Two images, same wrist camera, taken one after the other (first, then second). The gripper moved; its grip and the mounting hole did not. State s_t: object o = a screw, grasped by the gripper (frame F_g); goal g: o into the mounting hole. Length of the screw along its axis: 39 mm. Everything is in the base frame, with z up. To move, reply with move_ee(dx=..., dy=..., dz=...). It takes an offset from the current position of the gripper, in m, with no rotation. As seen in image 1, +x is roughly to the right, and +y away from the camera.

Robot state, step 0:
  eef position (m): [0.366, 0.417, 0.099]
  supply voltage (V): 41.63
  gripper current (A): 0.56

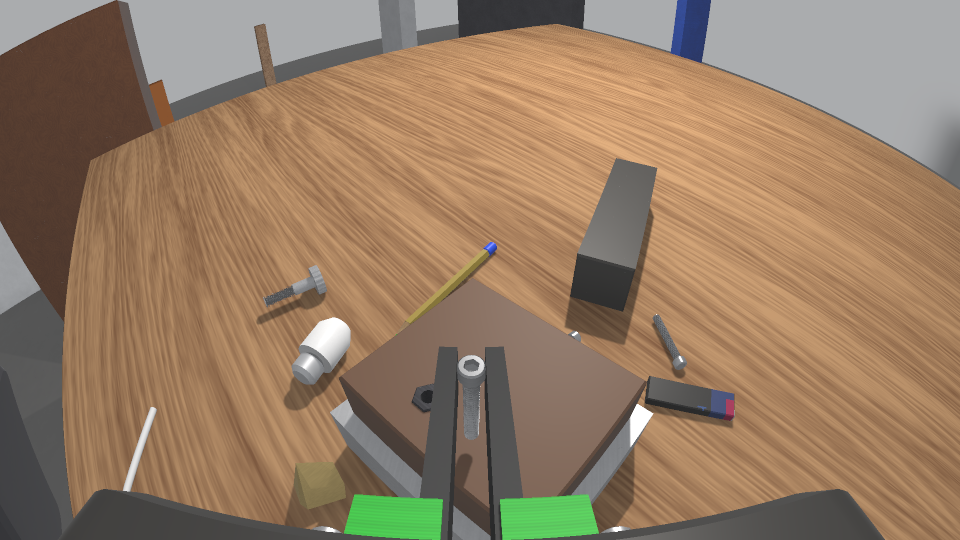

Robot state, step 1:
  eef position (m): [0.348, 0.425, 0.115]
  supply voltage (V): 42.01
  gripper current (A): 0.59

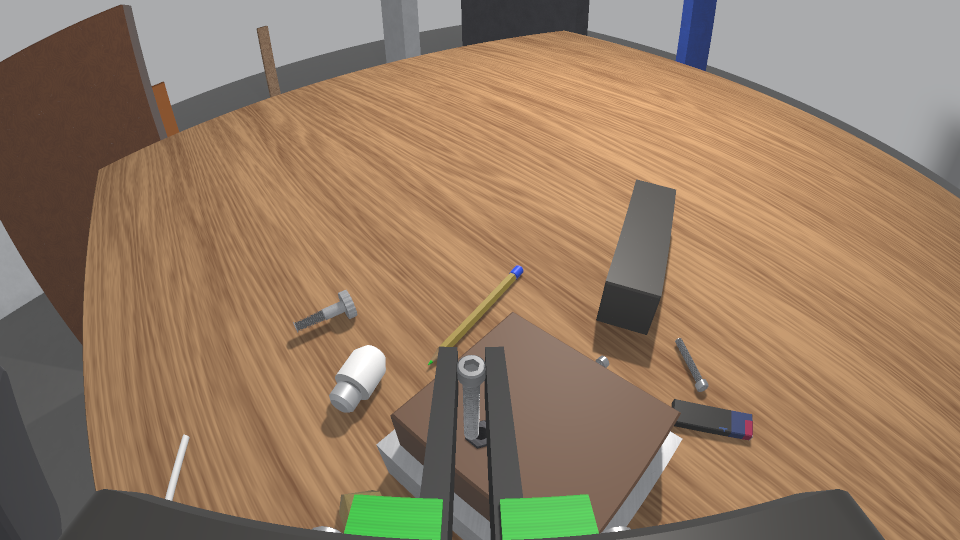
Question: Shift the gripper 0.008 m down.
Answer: move_ee(dx=0.000, dy=0.000, dz=-0.008)
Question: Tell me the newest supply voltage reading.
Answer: 42.01 V
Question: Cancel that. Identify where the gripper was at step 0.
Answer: [0.366, 0.417, 0.099]
